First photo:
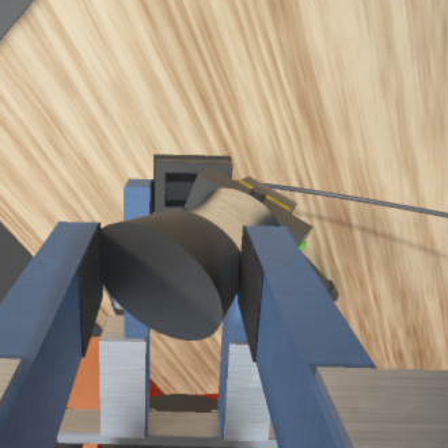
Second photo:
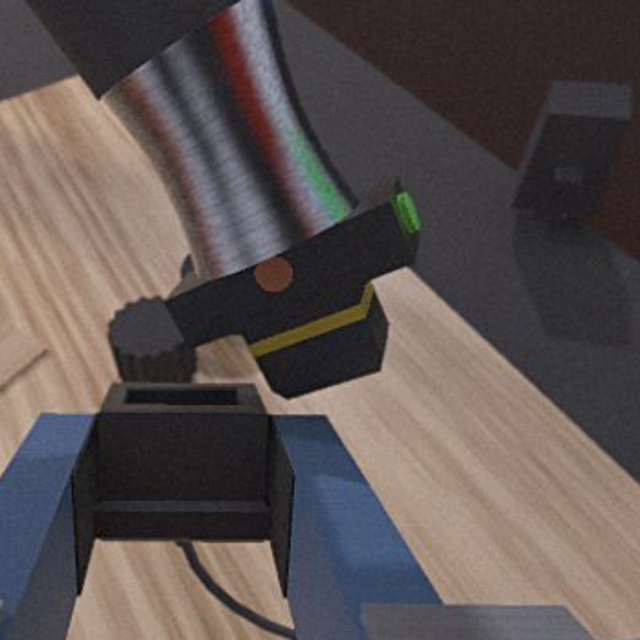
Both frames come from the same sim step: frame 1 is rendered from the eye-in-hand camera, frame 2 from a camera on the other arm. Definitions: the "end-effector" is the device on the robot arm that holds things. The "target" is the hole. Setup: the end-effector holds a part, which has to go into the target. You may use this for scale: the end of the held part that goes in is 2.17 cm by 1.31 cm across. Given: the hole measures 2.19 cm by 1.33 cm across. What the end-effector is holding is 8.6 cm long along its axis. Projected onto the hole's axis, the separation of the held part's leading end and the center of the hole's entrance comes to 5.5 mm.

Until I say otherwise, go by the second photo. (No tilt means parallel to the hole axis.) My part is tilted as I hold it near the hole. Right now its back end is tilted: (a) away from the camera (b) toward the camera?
b
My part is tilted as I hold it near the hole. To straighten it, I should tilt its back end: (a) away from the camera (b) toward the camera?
a
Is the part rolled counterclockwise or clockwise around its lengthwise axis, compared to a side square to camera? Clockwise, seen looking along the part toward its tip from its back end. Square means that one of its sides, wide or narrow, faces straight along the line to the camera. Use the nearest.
Clockwise
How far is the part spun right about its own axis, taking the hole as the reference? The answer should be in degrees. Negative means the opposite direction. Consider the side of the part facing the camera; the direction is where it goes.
-23.2
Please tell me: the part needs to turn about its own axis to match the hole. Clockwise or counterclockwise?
Counterclockwise
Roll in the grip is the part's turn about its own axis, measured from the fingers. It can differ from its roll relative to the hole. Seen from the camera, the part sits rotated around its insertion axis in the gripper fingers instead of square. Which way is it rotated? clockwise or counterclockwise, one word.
clockwise
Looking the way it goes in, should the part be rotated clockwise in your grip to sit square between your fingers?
No
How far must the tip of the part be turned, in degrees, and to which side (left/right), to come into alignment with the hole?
28.0 degrees, left
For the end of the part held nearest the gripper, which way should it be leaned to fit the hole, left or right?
right
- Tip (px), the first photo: (267, 201)
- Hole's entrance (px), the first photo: (193, 190)
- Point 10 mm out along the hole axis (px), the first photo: (194, 194)
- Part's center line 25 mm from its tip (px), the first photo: (243, 218)
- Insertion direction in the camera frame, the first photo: [0.02, -0.24, 0.97]
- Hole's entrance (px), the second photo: (182, 395)
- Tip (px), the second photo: (337, 372)
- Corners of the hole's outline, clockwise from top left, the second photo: (130, 387), (236, 387), (241, 404), (124, 403)
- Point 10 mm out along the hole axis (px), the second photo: (183, 345)
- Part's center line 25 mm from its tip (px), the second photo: (280, 255)
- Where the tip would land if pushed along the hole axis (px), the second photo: (334, 400)
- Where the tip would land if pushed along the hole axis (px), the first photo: (265, 199)
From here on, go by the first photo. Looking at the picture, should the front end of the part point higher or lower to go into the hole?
lower
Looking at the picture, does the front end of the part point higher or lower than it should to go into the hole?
higher
